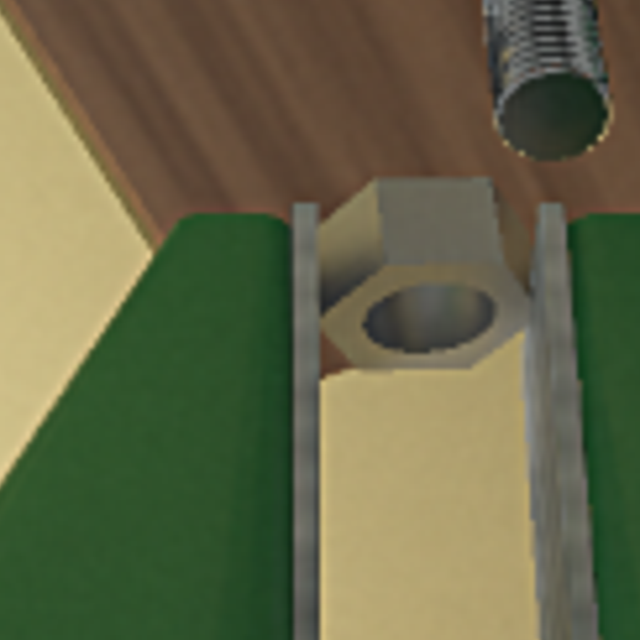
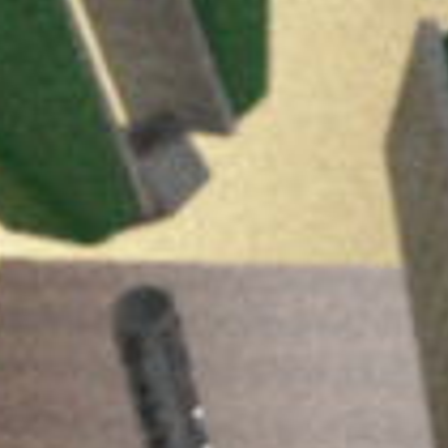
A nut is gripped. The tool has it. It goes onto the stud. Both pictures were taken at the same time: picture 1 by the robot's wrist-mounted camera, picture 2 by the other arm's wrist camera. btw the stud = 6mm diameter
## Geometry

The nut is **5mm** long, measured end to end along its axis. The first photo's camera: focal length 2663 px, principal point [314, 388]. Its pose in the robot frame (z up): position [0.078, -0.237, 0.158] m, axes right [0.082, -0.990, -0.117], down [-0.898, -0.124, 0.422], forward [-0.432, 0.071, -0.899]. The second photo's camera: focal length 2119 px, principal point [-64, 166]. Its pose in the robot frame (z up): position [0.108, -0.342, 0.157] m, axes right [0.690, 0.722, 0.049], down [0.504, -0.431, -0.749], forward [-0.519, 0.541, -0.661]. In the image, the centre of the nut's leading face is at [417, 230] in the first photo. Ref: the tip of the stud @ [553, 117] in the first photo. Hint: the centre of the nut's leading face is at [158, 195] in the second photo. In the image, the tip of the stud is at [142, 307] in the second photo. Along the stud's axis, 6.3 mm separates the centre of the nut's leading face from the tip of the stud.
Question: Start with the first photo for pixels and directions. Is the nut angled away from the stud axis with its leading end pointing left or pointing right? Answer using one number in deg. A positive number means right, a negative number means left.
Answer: -3
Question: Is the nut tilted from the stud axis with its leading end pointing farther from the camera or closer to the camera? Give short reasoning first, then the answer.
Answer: Leading end at [417, 230]
10 mm back along its center line: [442, 406]
If it were straight, that would be at [424, 361]
The difference has a component of 54.5 px farther from the camera
At about 16.28 px/mm, that's 54.5 / 16.28 = 3.3 mm
Its tail end leans asin(3.3 / 10) = 19° that way, so its leading end points closer to the camera
So: Closer
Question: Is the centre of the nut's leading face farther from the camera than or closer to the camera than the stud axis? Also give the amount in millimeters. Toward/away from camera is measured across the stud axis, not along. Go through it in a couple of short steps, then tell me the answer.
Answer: The first photo: leading end at [417, 230], stud at [553, 117]
The second photo: leading end at [158, 195], stud at [142, 307]
Let g be the gap along the axis, d the offset away from the first photo's camera, and s the offset to the right in the first photo
s ≈ -7.2 mm
In the first photo it looks 4.6 mm out along the axis: 0.58 g + 0.82 d + 0.04 s = 4.6
In the second photo it looks 3.5 mm across the axis (right is positive): -0.76 d - 0.65 s = 3.5
Solving: g = 6.2 mm, d = 1.6 mm
So: 1.6 mm farther
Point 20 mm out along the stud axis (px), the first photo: [586, 375]
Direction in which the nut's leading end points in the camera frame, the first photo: [-0.10, -0.86, 0.50]
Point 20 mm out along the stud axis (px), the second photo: [97, 117]
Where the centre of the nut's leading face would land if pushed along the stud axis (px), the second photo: [171, 251]
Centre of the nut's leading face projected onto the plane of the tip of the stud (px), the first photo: [413, 155]
